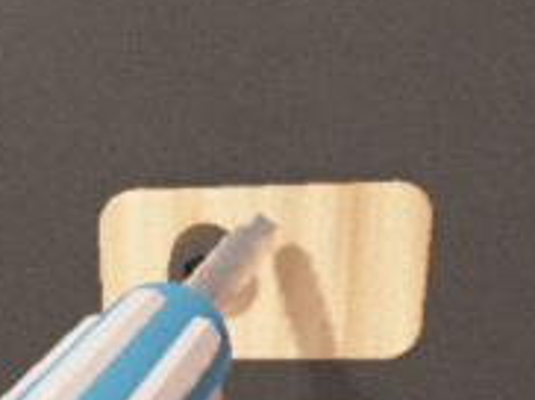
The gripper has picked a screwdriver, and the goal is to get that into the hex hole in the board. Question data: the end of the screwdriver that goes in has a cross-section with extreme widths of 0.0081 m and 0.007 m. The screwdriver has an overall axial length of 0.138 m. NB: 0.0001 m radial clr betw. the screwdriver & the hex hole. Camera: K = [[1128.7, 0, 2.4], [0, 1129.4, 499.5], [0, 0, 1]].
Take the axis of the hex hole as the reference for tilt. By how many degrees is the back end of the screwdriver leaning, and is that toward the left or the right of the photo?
11.8°, toward the left.
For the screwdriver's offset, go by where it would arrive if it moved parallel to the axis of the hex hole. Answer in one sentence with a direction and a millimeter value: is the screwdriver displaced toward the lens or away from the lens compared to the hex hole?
It is displaced 10.7 mm toward the lens.
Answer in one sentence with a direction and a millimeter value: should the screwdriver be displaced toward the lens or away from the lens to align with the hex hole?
It should be displaced 10.7 mm away from the lens.
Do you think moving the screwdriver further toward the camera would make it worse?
Yes
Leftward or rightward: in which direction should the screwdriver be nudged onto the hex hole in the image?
Leftward
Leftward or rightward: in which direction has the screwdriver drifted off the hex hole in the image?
Rightward
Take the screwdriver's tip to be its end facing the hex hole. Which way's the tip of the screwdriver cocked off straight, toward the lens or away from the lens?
Away
